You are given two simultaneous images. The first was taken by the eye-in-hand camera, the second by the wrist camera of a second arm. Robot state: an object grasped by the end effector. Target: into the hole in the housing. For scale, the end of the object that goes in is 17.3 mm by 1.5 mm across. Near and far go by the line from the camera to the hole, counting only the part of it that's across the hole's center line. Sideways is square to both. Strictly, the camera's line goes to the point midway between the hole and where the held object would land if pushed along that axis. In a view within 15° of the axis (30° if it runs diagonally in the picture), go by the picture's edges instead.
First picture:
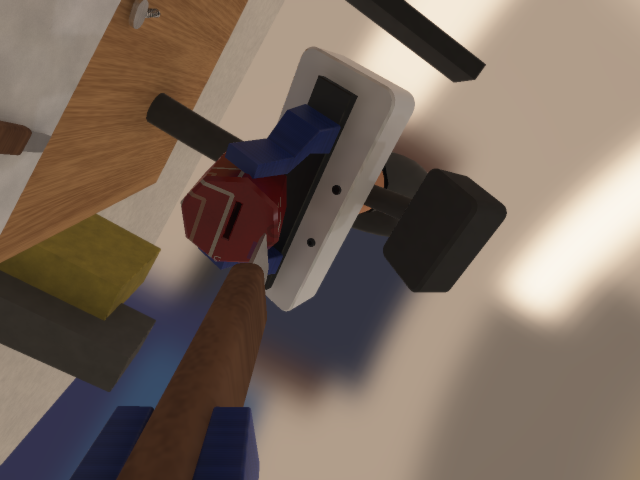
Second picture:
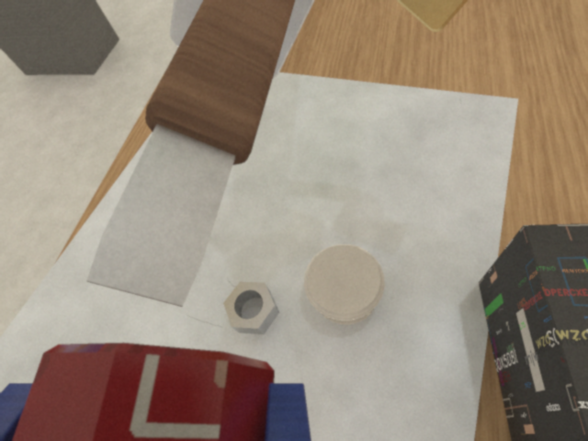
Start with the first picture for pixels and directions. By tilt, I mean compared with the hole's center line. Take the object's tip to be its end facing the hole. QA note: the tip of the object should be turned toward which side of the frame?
Left
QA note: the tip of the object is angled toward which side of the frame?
Right
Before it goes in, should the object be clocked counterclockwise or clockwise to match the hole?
clockwise
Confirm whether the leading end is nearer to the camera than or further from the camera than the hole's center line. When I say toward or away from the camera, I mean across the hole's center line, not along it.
Further
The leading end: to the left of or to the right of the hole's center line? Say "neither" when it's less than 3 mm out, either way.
Right
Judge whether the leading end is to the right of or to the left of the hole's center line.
Right
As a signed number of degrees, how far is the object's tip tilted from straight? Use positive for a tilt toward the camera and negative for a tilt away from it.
-7°
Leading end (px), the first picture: x=266, y=250
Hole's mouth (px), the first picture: x=231, y=221
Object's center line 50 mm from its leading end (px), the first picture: x=239, y=319
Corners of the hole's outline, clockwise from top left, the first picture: x=235, y=201, x=241, y=204, x=227, y=239, x=222, y=237
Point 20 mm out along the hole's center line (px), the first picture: x=219, y=245
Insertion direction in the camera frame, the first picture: [0.02, -0.48, 0.87]
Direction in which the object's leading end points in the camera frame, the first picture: [0.02, -0.37, 0.93]
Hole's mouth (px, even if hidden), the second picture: x=175, y=357
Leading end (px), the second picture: x=136, y=294
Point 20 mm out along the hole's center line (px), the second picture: x=192, y=263
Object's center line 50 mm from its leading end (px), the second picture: x=216, y=94
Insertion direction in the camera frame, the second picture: [-0.04, 0.89, -0.46]
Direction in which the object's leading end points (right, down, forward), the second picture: [-0.16, 0.85, -0.50]
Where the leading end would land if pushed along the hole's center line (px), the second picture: x=123, y=344
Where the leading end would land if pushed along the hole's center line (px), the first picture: x=269, y=241
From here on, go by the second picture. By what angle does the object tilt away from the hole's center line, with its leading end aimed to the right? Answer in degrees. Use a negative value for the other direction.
-7
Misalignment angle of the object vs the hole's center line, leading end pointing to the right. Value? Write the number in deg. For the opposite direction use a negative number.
-7
